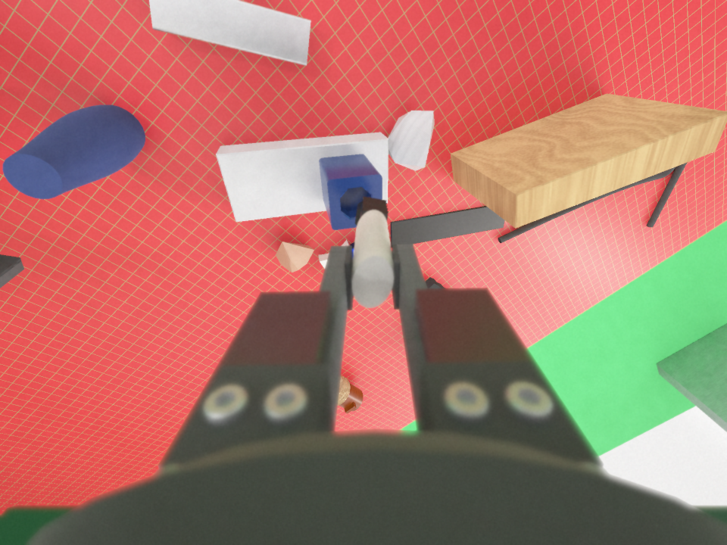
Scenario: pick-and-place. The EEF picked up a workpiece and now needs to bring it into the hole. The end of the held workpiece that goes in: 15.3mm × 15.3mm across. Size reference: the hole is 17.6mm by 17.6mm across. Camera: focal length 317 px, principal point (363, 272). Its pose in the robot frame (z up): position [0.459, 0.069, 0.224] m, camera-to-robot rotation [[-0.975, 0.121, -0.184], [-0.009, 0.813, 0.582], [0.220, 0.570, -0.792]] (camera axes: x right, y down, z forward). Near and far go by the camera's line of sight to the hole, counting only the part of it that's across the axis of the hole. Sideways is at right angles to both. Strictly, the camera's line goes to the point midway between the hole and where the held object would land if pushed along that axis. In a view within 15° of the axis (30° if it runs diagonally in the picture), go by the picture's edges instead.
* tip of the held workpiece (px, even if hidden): (371, 211)
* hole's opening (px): (356, 203)
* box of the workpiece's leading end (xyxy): [356, 197, 385, 225]
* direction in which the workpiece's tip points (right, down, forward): [0.02, -0.46, 0.89]
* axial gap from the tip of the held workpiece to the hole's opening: 1.42 cm
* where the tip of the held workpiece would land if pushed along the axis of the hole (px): (365, 201)
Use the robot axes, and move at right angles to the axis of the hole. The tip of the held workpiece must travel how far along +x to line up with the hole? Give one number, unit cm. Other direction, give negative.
+0.51
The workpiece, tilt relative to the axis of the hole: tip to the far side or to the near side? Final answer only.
far side
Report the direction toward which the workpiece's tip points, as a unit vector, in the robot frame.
[-0.23, 0.14, -0.96]
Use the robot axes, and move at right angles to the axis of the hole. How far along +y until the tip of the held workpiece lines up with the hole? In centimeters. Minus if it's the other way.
+0.08
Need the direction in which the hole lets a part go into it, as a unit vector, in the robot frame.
[0.00, 0.00, -1.00]
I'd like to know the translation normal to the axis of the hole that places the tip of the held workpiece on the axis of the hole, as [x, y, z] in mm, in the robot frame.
[5.1, 0.8, 0.0]
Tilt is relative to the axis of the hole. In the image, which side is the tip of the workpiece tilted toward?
Right
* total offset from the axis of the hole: 0.52 cm
